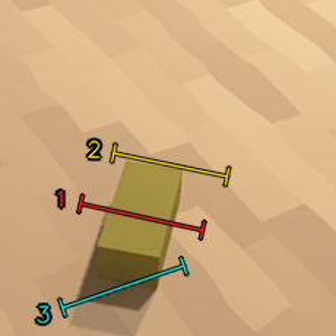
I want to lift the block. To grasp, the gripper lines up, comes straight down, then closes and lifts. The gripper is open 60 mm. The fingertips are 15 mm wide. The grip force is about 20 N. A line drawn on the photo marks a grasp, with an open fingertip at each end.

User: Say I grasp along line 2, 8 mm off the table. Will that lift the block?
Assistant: No.
